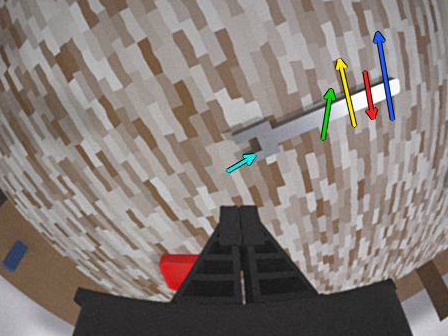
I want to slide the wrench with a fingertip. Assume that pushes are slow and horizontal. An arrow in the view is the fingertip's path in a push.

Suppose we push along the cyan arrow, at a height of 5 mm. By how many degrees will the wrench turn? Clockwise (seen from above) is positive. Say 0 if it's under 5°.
0
